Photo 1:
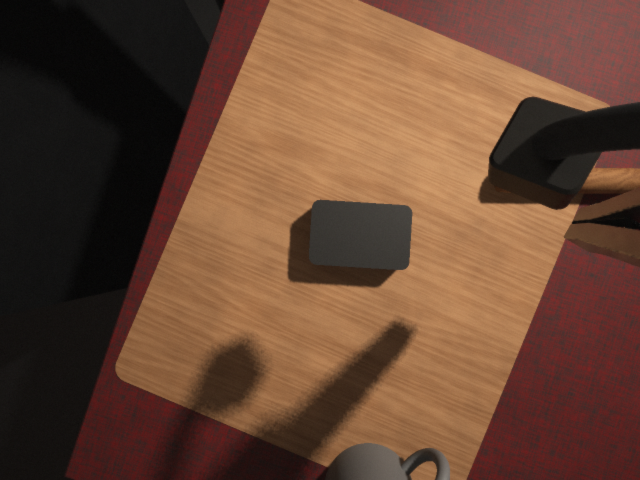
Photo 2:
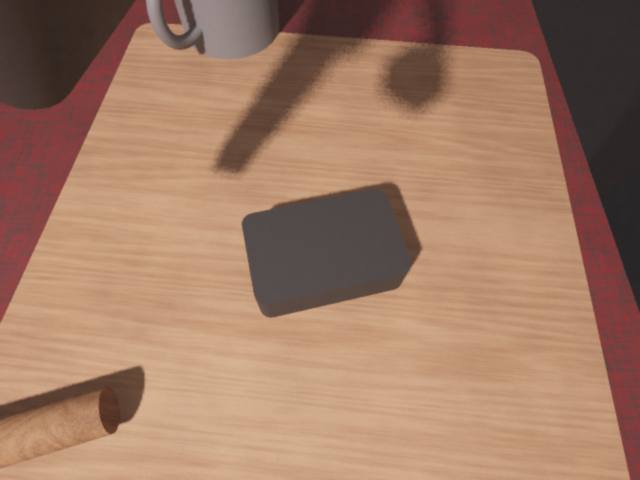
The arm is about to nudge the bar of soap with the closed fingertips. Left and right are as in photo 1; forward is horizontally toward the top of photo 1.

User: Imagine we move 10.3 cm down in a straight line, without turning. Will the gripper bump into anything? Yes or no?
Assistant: No
